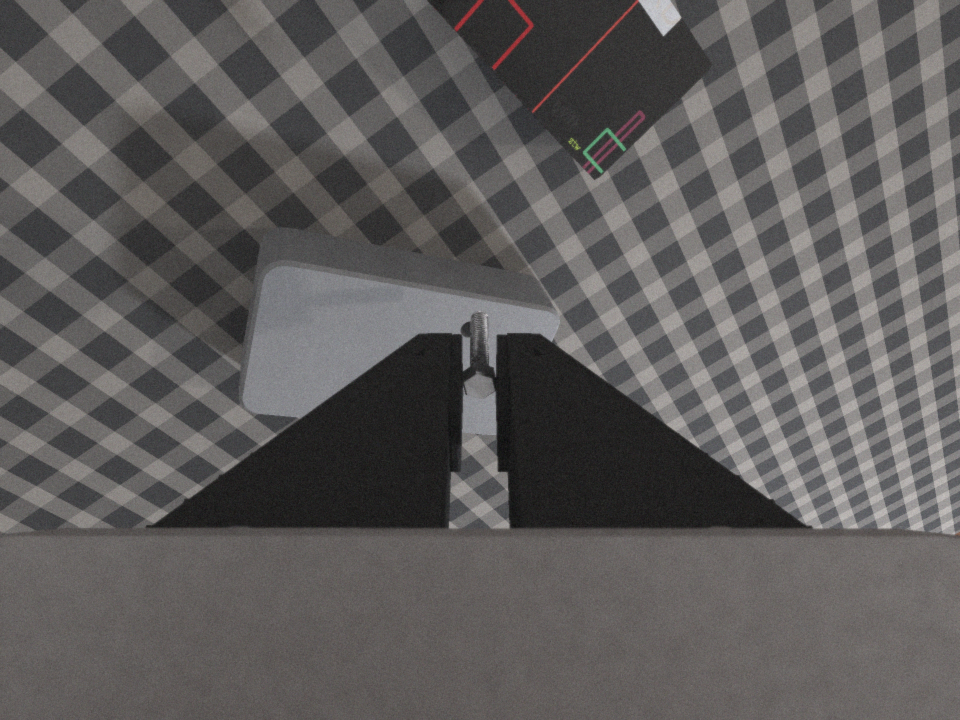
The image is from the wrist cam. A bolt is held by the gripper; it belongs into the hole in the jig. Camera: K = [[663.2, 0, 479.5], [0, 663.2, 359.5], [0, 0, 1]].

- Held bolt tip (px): [479, 317]
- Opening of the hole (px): [470, 329]
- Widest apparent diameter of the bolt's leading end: 18 px
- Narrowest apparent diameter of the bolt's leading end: 15 px
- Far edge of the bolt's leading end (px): [482, 325]
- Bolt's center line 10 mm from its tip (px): [479, 354]
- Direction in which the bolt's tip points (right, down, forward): [0.00, -0.61, 0.79]
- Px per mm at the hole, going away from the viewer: 4.3
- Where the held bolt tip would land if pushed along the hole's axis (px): [466, 288]

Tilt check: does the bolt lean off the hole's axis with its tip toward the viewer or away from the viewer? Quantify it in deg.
4 deg away

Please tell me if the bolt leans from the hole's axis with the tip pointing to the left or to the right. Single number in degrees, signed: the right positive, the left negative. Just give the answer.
13

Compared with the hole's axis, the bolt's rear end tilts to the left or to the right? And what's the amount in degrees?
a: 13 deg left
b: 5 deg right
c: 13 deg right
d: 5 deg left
a

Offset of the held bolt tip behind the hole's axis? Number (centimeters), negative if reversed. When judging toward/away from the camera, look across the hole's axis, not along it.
-0.86

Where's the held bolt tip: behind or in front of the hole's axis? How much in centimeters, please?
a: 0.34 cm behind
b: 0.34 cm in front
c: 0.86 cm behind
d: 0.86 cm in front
d
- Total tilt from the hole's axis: 14 deg
